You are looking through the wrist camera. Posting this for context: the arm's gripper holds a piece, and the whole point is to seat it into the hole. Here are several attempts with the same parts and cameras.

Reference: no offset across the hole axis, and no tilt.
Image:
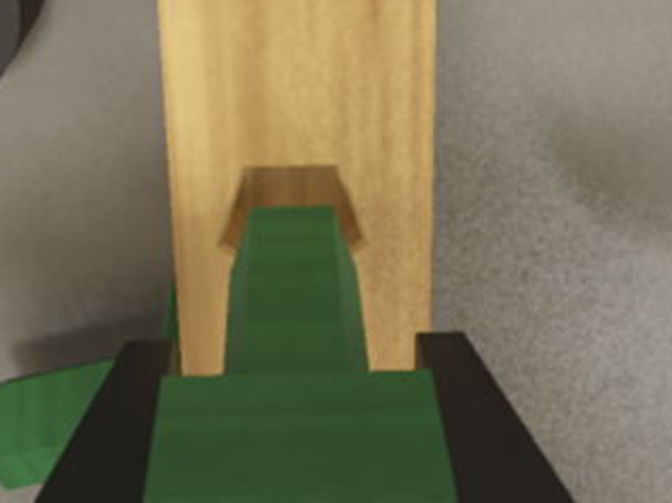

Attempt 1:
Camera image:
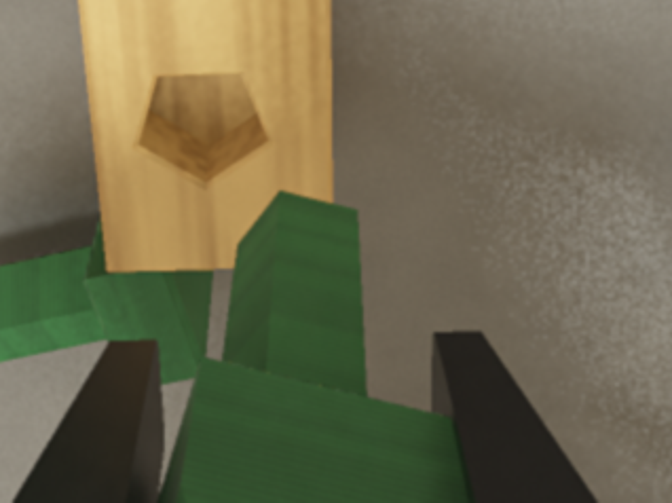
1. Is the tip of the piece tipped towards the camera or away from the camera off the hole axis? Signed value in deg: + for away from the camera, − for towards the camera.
0
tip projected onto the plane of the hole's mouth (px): [300, 153]

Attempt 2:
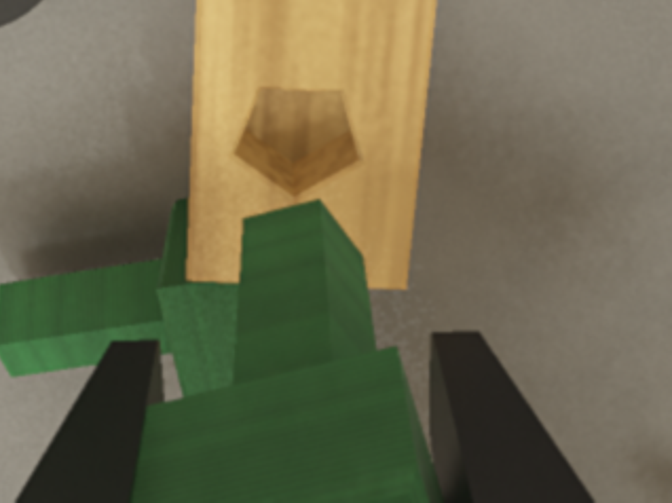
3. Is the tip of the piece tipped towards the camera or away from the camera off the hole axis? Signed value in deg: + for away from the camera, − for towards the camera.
0
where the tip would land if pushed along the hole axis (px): [292, 154]

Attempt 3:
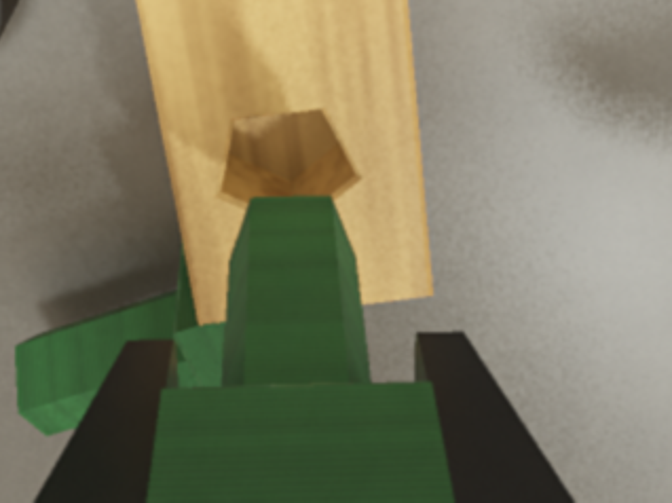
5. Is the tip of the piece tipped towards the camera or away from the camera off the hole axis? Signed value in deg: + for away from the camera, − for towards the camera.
0
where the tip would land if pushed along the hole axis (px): [288, 182]

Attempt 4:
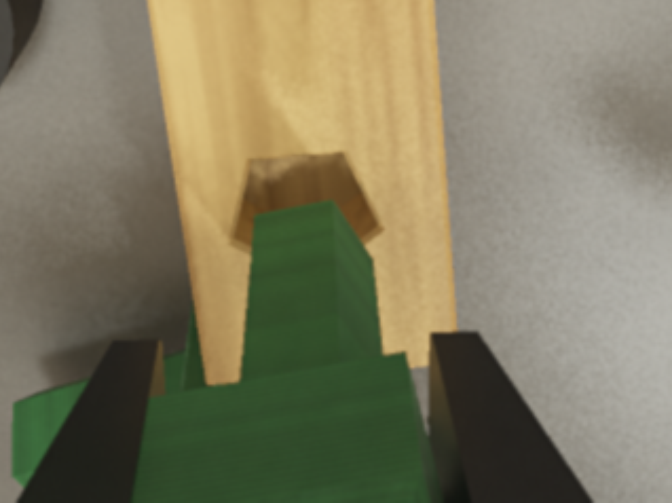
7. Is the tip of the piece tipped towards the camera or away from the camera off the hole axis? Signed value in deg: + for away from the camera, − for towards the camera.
0
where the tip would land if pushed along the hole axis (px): [305, 236]

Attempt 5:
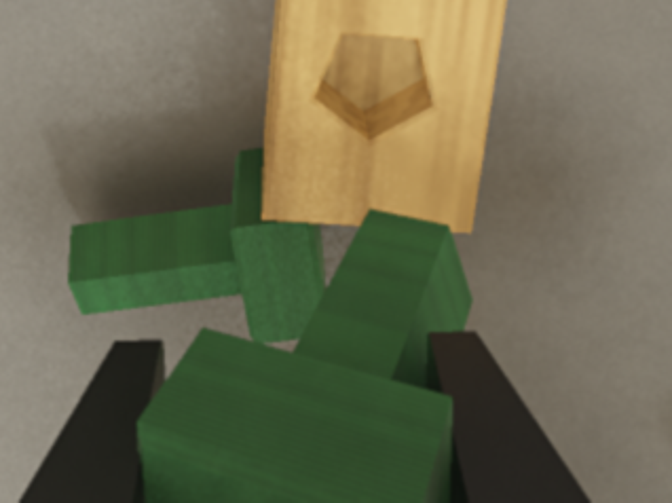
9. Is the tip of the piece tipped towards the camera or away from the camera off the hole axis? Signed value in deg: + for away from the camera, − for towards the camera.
7
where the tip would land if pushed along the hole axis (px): [379, 128]
